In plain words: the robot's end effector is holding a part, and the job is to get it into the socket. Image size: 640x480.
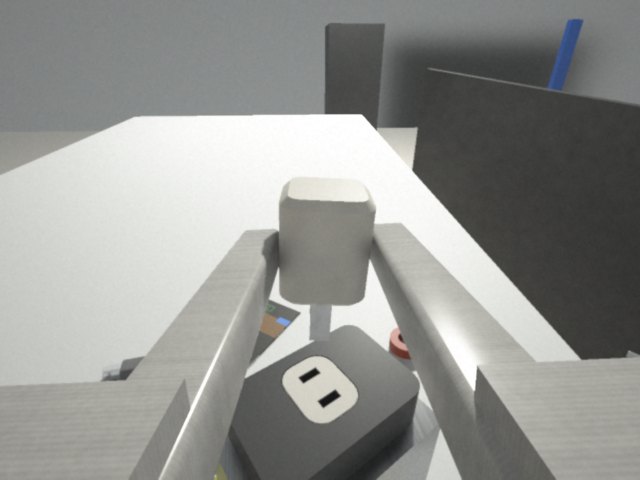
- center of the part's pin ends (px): (318,326)
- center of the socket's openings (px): (319,386)
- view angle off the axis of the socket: 38°
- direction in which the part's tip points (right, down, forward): [-0.05, 0.89, 0.45]
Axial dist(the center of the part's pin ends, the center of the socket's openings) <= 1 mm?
no
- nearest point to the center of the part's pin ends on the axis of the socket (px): (319,324)
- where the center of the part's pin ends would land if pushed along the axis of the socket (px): (318,388)
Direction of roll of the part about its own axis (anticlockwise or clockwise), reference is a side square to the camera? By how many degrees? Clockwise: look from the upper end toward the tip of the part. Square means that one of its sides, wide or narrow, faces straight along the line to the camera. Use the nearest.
3° anticlockwise
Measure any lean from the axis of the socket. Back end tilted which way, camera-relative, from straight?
Away from the camera.
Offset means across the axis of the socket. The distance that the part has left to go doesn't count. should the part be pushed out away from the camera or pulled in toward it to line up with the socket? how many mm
pushed out away from the camera, 0.8 mm
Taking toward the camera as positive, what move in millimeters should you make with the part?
-0.8 mm
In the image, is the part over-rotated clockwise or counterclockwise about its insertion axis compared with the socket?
clockwise
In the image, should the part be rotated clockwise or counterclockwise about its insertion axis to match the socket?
counterclockwise
